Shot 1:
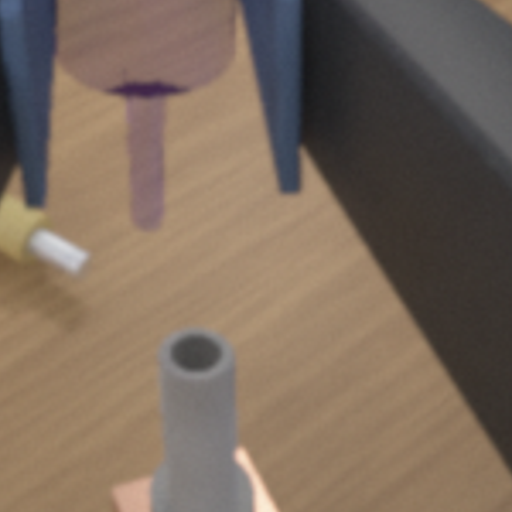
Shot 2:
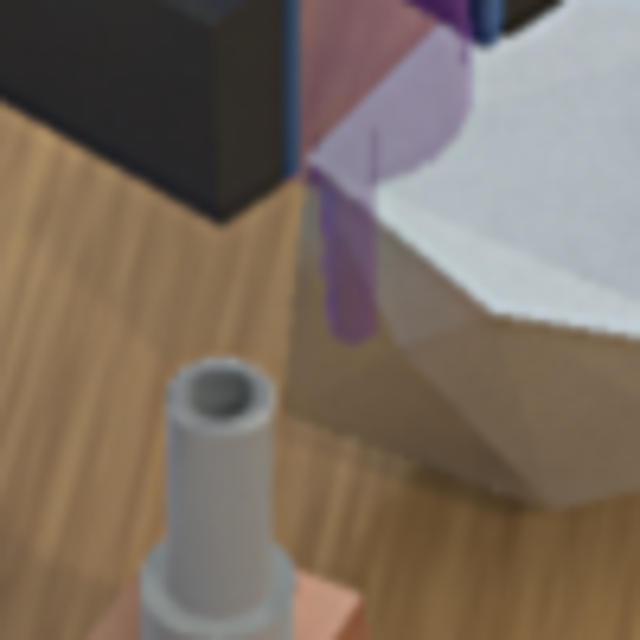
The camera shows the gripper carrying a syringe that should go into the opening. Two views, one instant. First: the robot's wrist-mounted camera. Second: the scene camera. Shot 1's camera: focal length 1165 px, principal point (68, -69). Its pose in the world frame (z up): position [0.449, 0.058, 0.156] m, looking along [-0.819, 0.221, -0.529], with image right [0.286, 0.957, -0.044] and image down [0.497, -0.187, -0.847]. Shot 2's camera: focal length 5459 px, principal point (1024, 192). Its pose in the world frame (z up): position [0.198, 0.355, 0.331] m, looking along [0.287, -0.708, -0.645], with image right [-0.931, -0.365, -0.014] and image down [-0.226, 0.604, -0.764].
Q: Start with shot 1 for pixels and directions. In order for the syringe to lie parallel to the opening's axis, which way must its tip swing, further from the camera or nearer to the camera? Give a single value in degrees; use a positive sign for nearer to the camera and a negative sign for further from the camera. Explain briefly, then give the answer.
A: Tip at (147, 221)
20 mm back along its center line: (145, 71)
If it were straight, that would be at (137, 67)
The difference has a component of 4.2 px nearer to the camera
At about 5.05 px/mm, that's 4.2 / 5.05 = 0.8 mm
Its tail end leans asin(0.8 / 20) = 2° that way, so its tip points further from the camera
Answer: +2
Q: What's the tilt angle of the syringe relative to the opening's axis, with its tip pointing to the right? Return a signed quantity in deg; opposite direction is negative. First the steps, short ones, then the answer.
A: Tip at (147, 221)
20 mm back along its center line: (145, 71)
If it were straight, that would be at (137, 67)
The difference has a component of 7.6 px to the right
At about 9.6 px/mm, that's 7.6 / 9.6 = 0.8 mm
Its tail end leans asin(0.8 / 20) = 2° that way, so its tip points to the left
Answer: -2
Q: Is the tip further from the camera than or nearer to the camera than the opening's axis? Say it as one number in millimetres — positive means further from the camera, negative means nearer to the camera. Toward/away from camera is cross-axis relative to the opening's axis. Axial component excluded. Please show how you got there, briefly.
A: Shot 1: tip at (147, 221), opening at (195, 353)
Shot 2: tip at (351, 328), opening at (221, 393)
Let g be the gap along the axis, d the offset away from shot 1's camera, and s the offset to the right in shot 1
s ≈ -4.5 mm
In shot 1 it looks 13.9 mm out along the axis: 0.71 g + 0.7 d + 0.02 s = 13.9
In shot 2 it looks 5.0 mm out along the axis: 0.7 g - 0.51 d - 0.5 s = 5.0
Solving: g = 10.6 mm, d = 9.2 mm
Answer: +9.2
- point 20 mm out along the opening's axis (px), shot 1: (188, 203)
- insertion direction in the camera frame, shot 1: [0.08, 0.91, 0.41]
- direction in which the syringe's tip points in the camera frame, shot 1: [0.04, 0.89, 0.45]
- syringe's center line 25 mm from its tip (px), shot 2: (341, 81)
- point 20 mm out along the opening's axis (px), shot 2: (223, 203)
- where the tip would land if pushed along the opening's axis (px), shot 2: (348, 426)
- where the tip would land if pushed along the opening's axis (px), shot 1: (152, 294)
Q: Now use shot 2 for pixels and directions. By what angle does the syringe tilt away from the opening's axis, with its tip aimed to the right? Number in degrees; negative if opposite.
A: +3
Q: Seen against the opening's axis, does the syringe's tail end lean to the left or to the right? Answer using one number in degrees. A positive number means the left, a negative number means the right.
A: +3
